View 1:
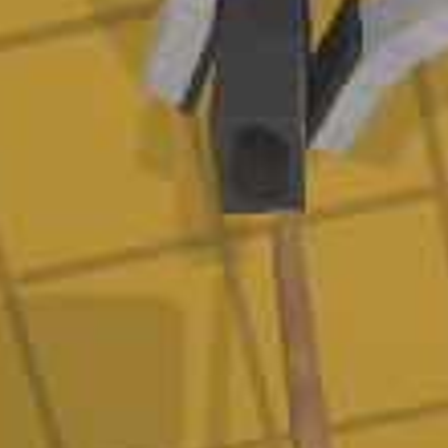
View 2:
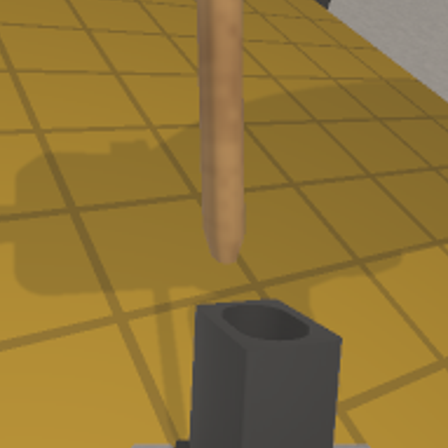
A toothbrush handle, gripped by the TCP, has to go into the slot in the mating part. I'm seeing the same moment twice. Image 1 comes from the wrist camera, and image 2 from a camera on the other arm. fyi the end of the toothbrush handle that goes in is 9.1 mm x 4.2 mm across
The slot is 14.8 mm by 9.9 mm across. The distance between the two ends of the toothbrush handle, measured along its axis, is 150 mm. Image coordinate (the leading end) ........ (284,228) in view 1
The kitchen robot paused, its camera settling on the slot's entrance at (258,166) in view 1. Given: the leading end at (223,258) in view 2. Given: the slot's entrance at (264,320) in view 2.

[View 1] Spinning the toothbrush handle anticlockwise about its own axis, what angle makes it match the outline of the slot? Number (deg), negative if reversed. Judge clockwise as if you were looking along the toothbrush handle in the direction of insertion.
3
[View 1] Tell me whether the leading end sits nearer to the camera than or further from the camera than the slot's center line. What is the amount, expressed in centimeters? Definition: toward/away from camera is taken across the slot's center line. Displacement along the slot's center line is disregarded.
Further, 0.58 cm
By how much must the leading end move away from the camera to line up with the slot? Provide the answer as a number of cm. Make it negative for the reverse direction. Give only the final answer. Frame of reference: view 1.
-0.58
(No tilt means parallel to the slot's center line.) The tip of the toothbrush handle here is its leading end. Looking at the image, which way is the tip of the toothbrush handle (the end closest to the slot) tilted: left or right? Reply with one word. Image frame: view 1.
left
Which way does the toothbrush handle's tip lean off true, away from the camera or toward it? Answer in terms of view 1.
Away
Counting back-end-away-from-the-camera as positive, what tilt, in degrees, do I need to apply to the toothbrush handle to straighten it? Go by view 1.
3 degrees
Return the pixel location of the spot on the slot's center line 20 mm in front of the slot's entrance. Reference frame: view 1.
(252,253)
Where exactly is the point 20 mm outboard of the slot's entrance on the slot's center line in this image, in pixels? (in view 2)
(273,171)
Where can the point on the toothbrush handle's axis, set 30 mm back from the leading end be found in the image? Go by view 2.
(219,34)
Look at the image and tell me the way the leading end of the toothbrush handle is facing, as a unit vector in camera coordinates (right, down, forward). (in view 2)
[0.01, 0.98, 0.20]
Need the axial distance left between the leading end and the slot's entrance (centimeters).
0.74 cm
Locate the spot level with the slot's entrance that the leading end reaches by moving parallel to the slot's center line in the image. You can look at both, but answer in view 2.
(220,309)
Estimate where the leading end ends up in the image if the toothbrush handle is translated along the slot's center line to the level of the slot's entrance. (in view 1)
(284,198)
